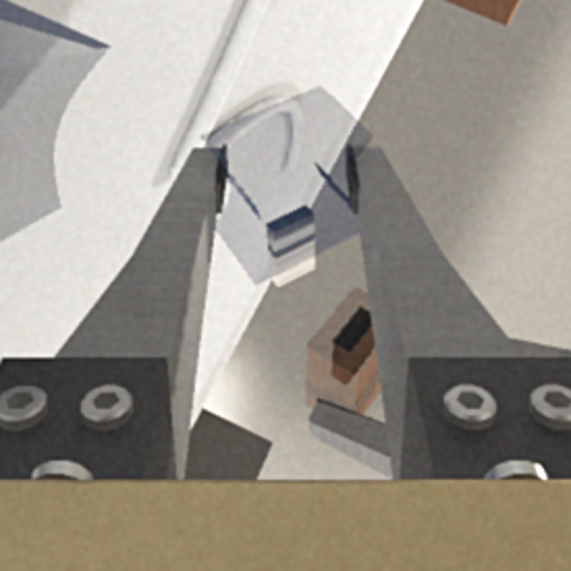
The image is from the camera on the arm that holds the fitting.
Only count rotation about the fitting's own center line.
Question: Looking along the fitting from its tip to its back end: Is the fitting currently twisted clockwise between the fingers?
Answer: Yes
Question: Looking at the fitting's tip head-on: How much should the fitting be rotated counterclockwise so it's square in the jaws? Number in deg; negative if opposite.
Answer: 31
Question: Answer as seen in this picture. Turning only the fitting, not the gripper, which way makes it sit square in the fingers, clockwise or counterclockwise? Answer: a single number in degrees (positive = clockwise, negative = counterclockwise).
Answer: 31
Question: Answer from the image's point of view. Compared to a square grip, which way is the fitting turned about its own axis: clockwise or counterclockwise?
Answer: Counterclockwise
